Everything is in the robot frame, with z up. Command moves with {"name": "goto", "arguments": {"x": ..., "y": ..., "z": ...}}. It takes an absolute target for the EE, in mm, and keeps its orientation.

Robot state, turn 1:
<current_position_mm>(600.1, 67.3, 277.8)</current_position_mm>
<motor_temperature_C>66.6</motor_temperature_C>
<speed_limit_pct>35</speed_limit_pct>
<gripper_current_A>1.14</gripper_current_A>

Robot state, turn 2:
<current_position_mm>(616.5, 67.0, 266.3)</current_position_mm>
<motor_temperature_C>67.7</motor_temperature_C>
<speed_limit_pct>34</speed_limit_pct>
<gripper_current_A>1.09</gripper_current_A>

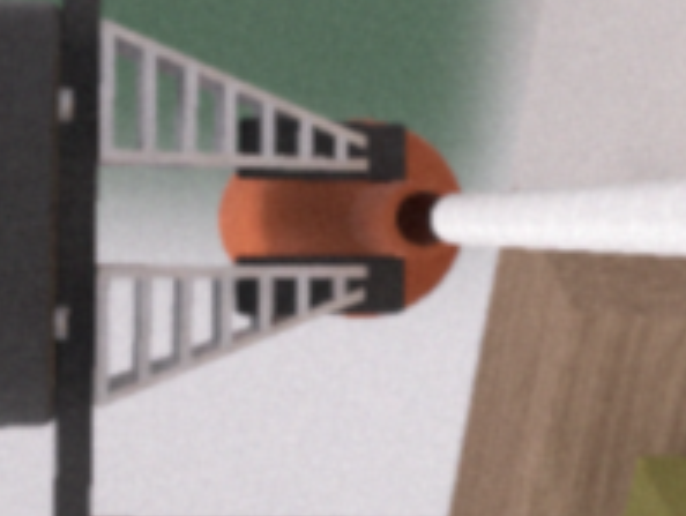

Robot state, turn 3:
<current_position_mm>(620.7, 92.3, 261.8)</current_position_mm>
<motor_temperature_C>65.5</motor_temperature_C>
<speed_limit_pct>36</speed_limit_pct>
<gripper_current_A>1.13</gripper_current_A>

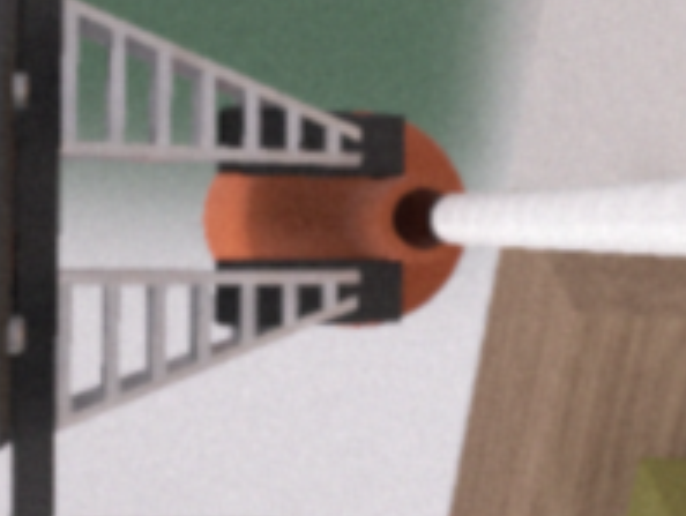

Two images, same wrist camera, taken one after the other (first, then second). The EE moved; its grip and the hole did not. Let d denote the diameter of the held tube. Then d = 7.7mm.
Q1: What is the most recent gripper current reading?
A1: 1.13 A
